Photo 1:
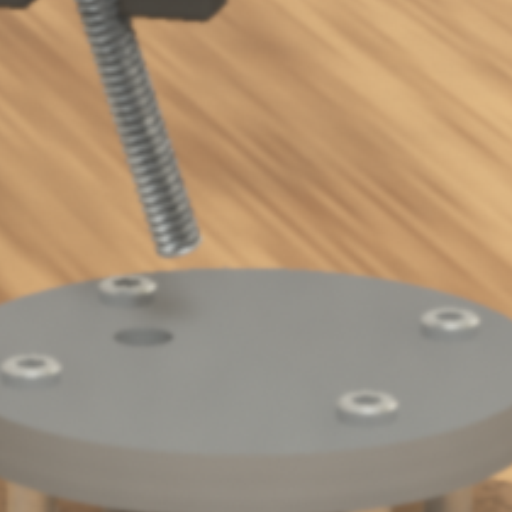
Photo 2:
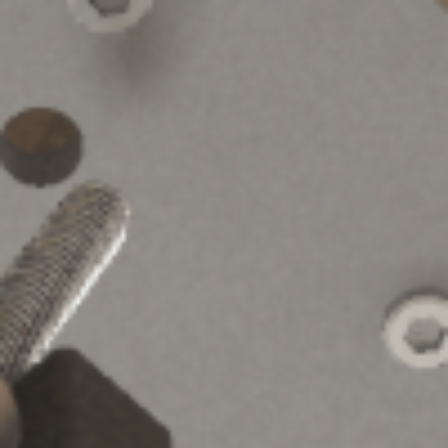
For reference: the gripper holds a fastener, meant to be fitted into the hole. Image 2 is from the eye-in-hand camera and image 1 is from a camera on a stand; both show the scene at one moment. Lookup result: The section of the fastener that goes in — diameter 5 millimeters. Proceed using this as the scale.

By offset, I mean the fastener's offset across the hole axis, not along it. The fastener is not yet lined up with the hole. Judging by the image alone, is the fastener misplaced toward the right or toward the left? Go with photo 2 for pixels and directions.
Toward the right
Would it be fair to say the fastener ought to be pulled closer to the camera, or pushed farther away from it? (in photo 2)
pulled
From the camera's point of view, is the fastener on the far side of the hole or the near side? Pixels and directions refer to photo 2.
The far side
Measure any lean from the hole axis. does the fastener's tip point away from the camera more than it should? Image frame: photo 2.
yes
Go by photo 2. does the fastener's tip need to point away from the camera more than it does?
no
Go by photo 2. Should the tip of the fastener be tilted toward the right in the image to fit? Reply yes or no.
no
